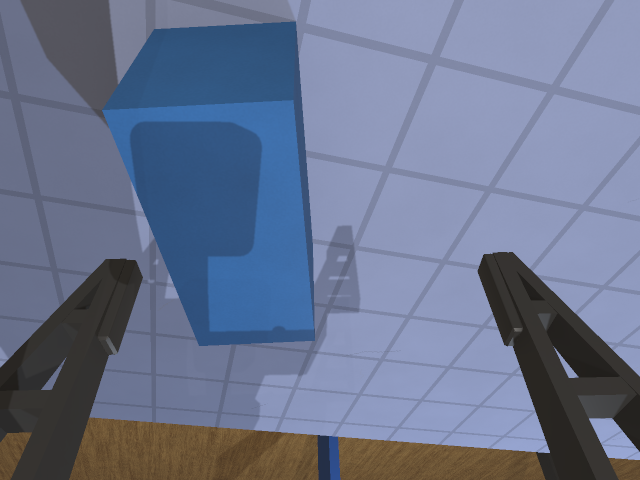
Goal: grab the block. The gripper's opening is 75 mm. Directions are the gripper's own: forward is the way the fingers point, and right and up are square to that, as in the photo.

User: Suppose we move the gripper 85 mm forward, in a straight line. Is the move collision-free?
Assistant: No

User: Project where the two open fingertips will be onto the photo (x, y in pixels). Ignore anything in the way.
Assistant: (202, 89) and (413, 87)

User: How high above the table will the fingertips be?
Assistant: 13 mm
